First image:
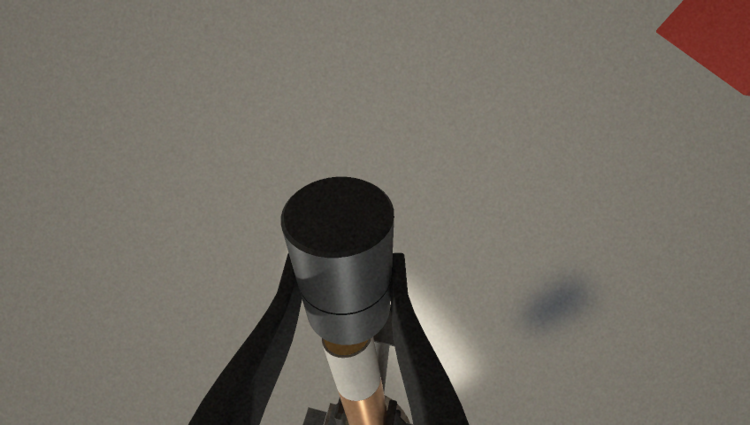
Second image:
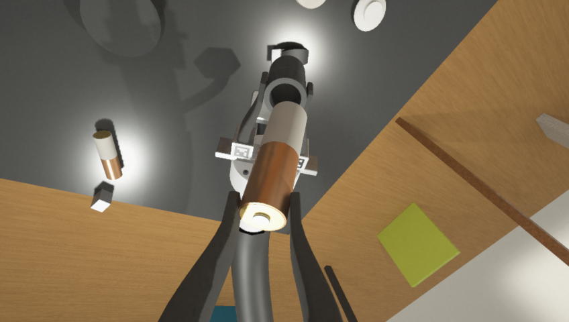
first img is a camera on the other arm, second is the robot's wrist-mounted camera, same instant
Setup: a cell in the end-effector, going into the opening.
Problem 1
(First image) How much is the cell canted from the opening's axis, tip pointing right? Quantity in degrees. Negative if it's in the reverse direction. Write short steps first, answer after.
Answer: Tip at [346, 334]
50 mm back along its center line: [362, 396]
If it were straight, that would be at [353, 379]
The difference has a component of 7.4 px right
At about 2.01 px/mm, that's 7.4 / 2.01 = 3.7 mm
Its tail end leans asin(3.7 / 50) = 4° that way, so its tip points left
Answer: -4
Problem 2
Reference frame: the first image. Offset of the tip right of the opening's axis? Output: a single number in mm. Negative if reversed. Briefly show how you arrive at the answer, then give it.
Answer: Tip at [346, 334], opening at [348, 304]
Gap along the axis ≈ 28.5 mm
Pushed straight in, it lands at [341, 296]
Its miss has a component of 5.8 px left
Scale that way ≈ 2.89 px/mm
Offset = 5.8 / 2.89 = 2.0 mm
Answer: -2.0
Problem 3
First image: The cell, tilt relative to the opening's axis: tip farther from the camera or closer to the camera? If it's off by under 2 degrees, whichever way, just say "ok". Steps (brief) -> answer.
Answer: Tip at [346, 334]
50 mm back along its center line: [362, 396]
If it were straight, that would be at [353, 379]
The difference has a component of 18.4 px closer to the camera
At about 2.07 px/mm, that's 18.4 / 2.07 = 8.9 mm
Its tail end leans asin(8.9 / 50) = 10° that way, so its tip points farther from the camera
Answer: farther
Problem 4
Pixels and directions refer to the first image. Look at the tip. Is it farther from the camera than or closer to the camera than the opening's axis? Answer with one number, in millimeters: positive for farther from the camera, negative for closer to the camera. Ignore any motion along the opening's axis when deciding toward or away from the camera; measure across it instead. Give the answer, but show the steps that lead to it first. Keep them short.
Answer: Tip at [346, 334], opening at [348, 304]
Gap along the axis ≈ 28.5 mm
Pushed straight in, it lands at [341, 296]
Its miss has a component of 9.2 px farther from the camera
Scale that way ≈ 2.5 px/mm
Offset = 9.2 / 2.5 = 3.7 mm
Answer: 3.7
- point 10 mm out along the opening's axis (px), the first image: [350, 319]
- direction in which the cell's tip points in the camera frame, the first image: [-0.11, -0.79, -0.60]
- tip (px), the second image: [289, 116]
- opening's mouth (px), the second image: [285, 98]
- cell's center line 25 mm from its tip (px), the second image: [281, 145]
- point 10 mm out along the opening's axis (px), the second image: [284, 105]
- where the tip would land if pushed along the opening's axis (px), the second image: [290, 95]
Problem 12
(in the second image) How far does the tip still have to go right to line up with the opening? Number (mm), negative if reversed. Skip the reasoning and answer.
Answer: -3.2
